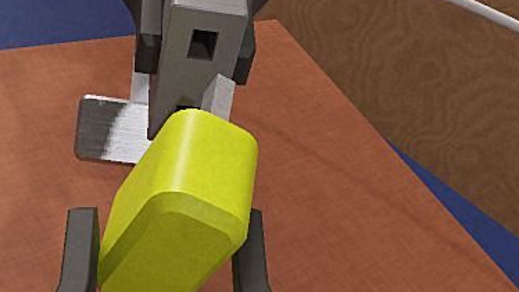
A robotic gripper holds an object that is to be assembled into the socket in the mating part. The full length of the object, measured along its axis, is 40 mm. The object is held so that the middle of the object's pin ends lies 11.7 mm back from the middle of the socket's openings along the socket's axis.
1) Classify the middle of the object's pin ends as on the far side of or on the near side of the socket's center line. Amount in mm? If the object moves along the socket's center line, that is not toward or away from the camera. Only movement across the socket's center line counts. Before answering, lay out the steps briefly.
Leading end at (195, 119), socket at (193, 83)
Gap along the axis ≈ 11.7 mm
Pushed straight in, it lands at (194, 82)
Its miss has a component of 0.8 px to the near side
Scale that way ≈ 3.36 px/mm
Offset = 0.8 / 3.36 = 0.2 mm
=> 0.2 mm to the near side
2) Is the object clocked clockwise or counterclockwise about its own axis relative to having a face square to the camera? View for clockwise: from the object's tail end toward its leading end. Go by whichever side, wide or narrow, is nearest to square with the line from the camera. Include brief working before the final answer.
Across its leading end, its midline runs from (187, 115) to (203, 123)
Square to the camera, that would run from (186, 117) to (204, 121)
So it's rolled about 18° clockwise
=> Clockwise
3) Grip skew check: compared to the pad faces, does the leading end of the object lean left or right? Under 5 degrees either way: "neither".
Right
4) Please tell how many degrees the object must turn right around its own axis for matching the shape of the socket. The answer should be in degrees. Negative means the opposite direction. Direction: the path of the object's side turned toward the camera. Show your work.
Across its leading end, its midline runs from (187, 115) to (203, 123)
Matched to the socket, that would run from (186, 116) to (204, 121)
So it's rolled about 17° right
=> -17
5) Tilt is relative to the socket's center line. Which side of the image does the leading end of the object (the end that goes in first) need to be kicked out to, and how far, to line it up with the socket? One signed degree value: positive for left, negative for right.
9°
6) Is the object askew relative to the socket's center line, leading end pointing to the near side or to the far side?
Far side
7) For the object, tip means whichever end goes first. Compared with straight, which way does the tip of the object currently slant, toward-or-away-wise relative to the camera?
Away from the camera
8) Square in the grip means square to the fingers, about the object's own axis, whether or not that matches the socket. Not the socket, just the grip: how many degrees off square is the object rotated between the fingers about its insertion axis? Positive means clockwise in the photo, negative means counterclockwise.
26°
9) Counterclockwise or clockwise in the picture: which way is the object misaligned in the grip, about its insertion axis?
clockwise
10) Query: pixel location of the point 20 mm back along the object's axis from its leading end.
(180, 186)
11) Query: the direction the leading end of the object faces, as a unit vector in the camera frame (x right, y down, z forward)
[0.15, -0.72, 0.67]
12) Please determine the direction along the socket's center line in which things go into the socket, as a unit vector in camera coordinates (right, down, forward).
[-0.01, -0.75, 0.66]
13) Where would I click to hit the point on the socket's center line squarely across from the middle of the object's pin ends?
(194, 119)
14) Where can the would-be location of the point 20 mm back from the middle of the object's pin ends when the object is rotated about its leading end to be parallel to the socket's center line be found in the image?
(197, 189)
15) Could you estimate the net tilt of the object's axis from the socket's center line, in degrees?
9
